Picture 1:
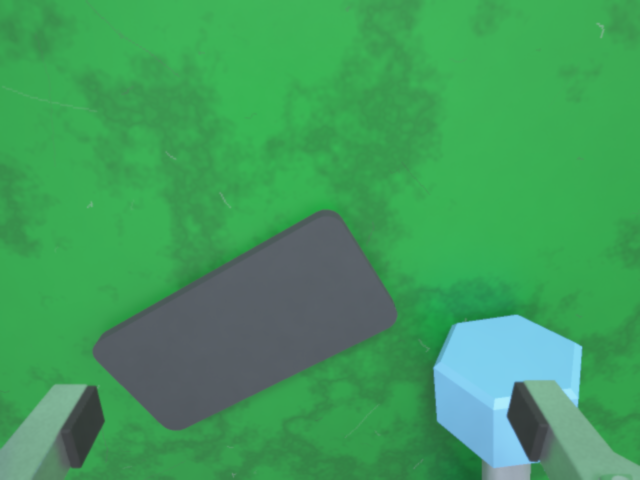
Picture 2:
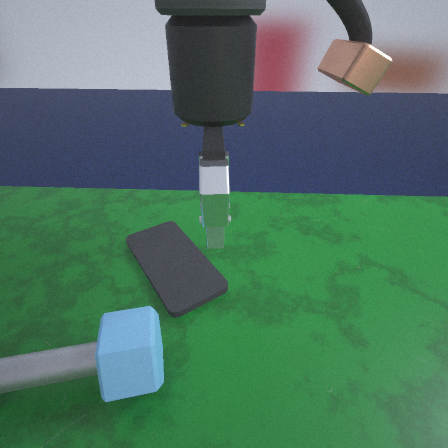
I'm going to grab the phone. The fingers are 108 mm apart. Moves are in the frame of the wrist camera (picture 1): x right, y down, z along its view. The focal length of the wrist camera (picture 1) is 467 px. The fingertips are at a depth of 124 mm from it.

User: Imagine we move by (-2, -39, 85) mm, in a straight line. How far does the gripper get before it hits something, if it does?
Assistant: All the way

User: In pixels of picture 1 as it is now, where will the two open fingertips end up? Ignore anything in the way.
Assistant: (186, 247) and (427, 247)

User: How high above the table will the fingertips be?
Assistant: 14 mm
